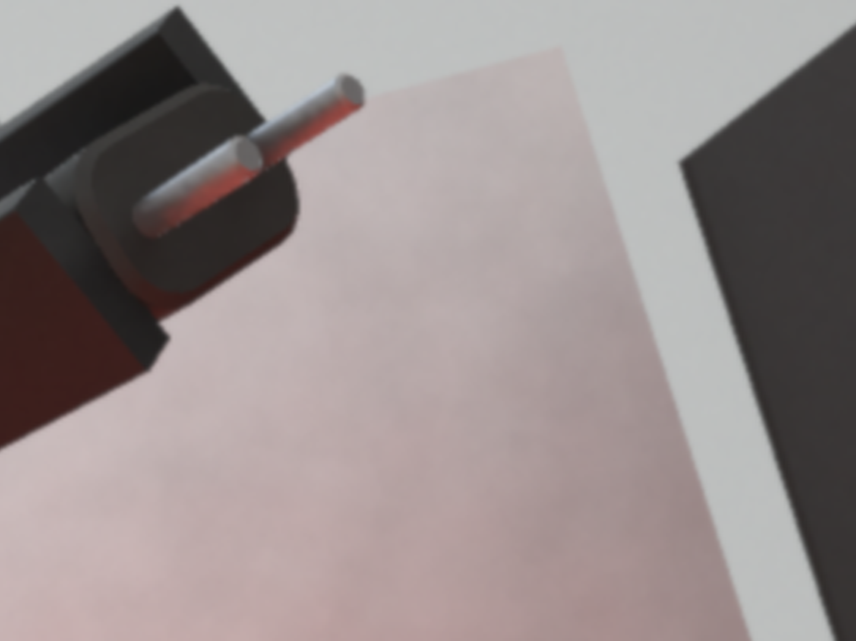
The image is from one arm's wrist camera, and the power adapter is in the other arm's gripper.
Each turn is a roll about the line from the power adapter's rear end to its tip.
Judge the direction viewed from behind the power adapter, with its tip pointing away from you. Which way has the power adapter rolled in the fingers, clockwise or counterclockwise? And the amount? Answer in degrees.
14.4 degrees counterclockwise

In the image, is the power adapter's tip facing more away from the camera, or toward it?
Toward
